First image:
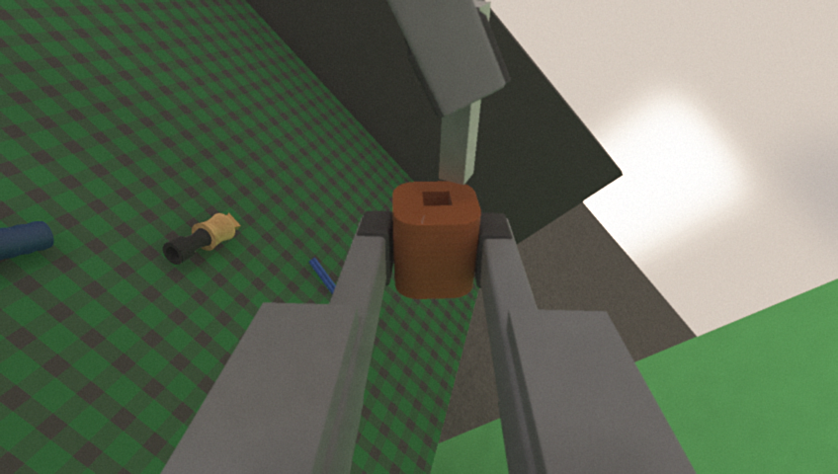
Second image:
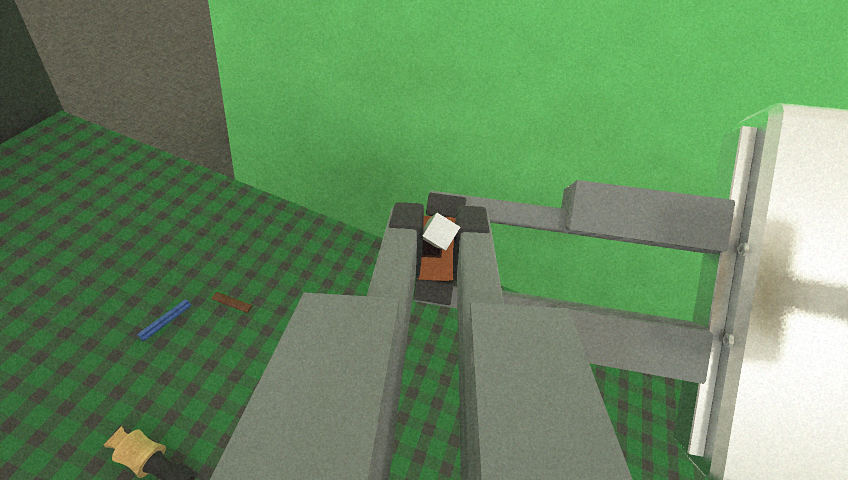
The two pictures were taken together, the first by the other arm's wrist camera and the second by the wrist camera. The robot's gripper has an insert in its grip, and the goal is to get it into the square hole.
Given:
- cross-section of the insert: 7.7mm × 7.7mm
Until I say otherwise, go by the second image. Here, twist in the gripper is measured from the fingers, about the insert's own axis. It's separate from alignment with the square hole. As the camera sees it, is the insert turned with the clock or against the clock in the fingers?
with

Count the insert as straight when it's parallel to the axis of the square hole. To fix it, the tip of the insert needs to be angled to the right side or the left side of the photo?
It needs to be angled to the right side.

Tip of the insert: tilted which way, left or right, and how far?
2° to the left

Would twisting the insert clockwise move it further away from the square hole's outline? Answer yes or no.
Yes

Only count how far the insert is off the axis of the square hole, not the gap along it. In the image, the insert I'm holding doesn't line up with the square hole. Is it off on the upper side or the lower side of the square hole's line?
upper

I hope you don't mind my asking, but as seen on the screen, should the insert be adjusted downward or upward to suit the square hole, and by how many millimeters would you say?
Downward, 5.4 mm
